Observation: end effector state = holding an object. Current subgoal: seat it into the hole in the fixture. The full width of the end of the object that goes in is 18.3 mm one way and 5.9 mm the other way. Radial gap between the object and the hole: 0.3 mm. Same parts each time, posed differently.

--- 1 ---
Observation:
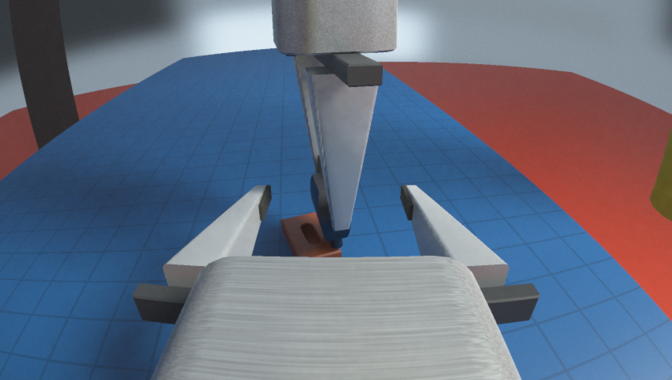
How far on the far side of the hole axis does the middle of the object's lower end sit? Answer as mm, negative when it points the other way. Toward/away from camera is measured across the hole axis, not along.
-7.7
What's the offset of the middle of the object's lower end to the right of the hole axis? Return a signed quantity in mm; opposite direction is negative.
11.6
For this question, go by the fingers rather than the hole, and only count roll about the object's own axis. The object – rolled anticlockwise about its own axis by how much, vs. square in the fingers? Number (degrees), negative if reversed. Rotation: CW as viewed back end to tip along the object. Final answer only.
0
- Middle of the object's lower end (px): (334, 239)

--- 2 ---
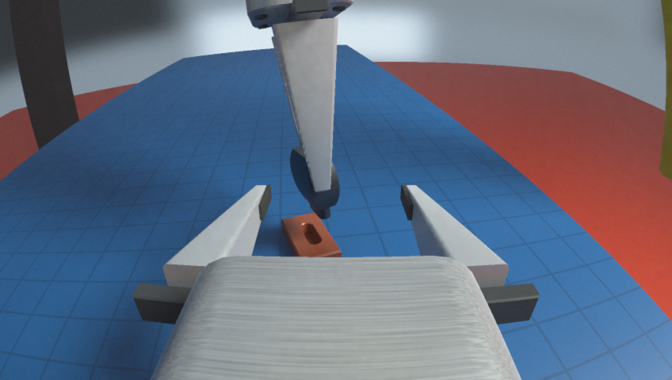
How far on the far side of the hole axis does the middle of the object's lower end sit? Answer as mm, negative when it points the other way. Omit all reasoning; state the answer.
-1.4
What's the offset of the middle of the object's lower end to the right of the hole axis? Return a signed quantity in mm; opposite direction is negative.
5.6
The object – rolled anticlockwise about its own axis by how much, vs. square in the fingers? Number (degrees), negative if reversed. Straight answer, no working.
12
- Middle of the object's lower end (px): (320, 211)
